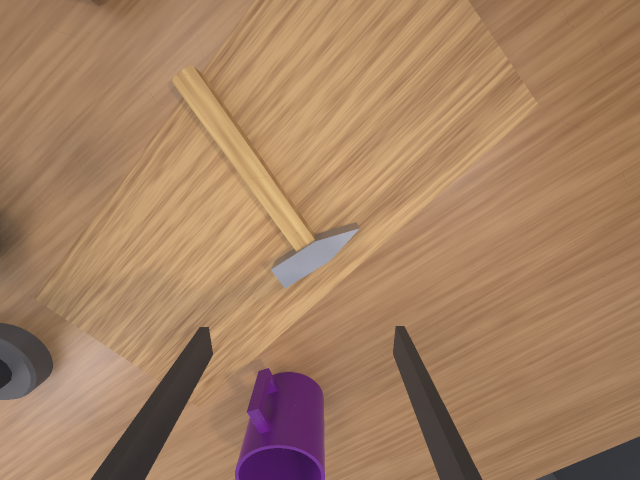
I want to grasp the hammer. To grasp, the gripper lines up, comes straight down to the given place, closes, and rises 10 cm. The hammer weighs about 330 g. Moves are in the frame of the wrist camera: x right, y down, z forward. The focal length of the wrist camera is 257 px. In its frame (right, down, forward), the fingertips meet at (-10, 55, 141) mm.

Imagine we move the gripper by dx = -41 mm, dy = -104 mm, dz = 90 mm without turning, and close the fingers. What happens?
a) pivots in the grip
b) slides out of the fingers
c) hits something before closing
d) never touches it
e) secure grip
e

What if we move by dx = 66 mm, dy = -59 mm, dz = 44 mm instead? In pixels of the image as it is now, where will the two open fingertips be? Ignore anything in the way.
(329, 234) and (468, 233)

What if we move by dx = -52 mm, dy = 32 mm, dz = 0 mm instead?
(117, 399) and (299, 398)
